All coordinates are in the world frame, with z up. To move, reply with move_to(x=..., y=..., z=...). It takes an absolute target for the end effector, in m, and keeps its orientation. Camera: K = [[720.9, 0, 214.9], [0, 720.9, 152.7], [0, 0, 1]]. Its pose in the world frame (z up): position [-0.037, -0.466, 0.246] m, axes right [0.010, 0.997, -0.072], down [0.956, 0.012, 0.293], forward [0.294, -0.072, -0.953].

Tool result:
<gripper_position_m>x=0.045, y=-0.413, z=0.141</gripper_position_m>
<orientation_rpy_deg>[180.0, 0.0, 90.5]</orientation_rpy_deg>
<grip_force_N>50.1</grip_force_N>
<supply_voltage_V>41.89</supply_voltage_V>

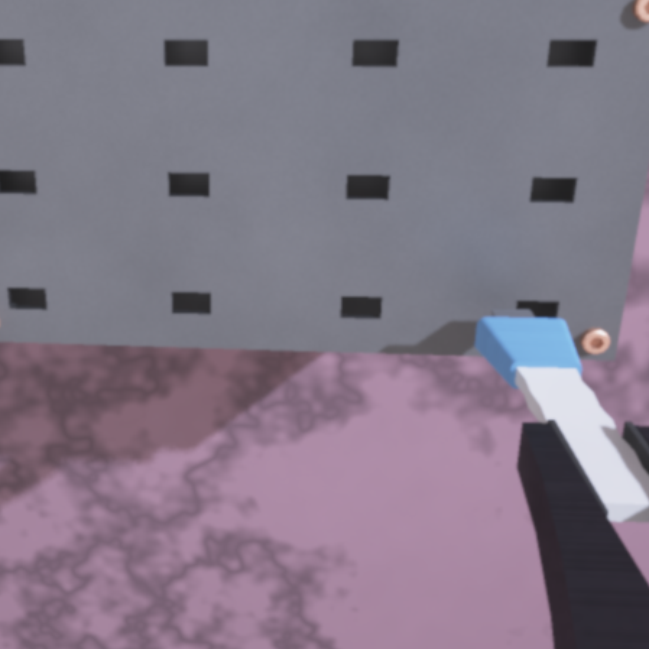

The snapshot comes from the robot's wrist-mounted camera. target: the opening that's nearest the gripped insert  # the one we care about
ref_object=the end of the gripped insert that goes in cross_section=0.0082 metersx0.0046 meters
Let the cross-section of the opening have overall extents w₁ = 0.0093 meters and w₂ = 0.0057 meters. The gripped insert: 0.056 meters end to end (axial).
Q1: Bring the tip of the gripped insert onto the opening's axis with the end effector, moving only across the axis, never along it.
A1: move_to(x=0.046, y=-0.405, z=0.141)

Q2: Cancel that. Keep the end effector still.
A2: move_to(x=0.045, y=-0.413, z=0.141)
